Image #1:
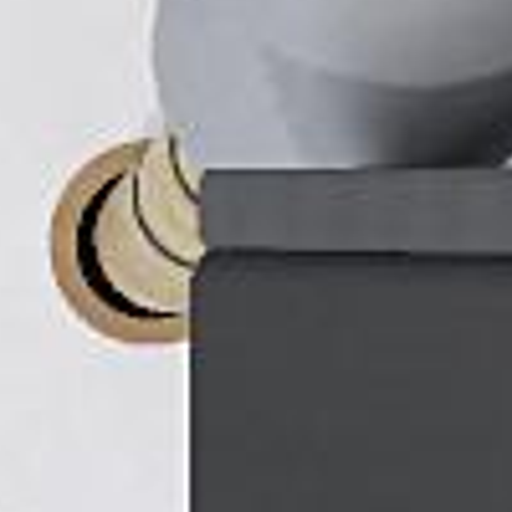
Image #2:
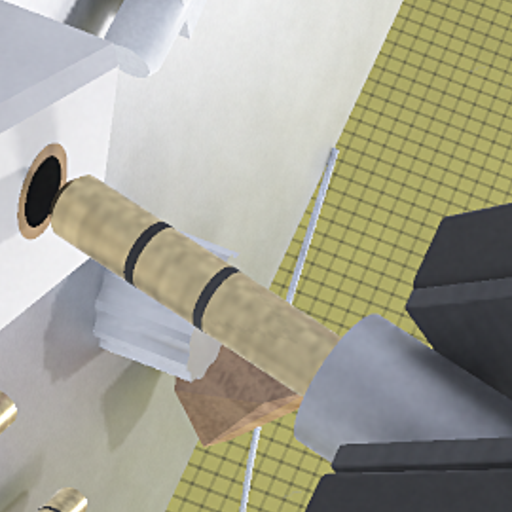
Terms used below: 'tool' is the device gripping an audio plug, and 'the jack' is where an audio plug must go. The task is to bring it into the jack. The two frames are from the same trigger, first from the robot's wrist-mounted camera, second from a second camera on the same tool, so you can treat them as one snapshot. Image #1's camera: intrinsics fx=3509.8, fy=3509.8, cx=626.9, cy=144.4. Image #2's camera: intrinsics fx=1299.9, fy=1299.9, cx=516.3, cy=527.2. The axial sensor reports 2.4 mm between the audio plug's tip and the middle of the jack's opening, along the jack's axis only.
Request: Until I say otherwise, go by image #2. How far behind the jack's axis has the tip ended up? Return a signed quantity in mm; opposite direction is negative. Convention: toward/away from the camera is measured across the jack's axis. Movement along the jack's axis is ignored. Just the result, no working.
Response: -0.1
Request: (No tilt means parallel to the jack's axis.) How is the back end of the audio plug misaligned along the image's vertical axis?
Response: Tilted down
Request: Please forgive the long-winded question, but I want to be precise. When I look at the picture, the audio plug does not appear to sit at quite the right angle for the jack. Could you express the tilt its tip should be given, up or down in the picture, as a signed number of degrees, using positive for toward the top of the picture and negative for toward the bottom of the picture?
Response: -11.6°
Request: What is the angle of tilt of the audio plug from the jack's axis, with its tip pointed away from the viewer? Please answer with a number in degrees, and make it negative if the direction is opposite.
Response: 8.0
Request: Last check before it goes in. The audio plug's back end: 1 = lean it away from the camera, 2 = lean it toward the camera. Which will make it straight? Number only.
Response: 1
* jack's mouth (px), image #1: (151, 243)
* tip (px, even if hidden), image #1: (164, 244)
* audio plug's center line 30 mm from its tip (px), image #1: (337, 59)
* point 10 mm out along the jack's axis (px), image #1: (203, 249)
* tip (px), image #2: (67, 200)
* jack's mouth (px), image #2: (42, 191)
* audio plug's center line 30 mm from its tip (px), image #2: (338, 378)
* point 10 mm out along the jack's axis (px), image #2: (146, 231)
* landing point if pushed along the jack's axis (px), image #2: (42, 191)
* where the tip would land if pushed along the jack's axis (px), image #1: (153, 242)
